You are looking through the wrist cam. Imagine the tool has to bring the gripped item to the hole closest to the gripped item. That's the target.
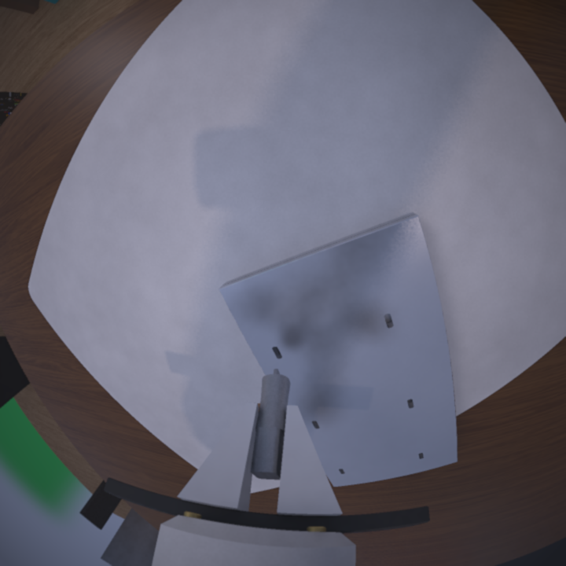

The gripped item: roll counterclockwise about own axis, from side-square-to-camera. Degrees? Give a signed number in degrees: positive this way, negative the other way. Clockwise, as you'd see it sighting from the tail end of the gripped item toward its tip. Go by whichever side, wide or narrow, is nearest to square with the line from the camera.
15
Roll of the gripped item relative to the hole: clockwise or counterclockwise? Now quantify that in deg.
clockwise, 16°
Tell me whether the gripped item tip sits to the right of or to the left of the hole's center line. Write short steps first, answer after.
Tip at [277, 372], hole at [277, 352]
Gap along the axis ≈ 13.6 mm
Pushed straight in, it lands at [283, 355]
Its miss has a component of 6.5 px right
Scale that way ≈ 2.06 px/mm
Offset = 6.5 / 2.06 = 3.2 mm
Answer: right
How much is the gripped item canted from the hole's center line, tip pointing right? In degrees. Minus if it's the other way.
-11
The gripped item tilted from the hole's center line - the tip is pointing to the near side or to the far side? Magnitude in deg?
near side, 14°
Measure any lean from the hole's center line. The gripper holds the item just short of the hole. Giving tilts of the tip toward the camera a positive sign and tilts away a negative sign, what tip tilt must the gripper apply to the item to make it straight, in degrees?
-14°
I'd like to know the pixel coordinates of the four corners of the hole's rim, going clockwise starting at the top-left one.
[271, 347], [276, 346], [283, 358], [277, 359]
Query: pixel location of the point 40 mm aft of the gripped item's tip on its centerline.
[268, 457]
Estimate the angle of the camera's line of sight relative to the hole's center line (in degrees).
38°
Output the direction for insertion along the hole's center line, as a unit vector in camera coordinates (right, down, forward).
[0.21, -0.35, 0.91]
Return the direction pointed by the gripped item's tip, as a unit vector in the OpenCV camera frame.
[0.08, -0.61, 0.79]
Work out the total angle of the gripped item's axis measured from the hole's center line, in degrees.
18°
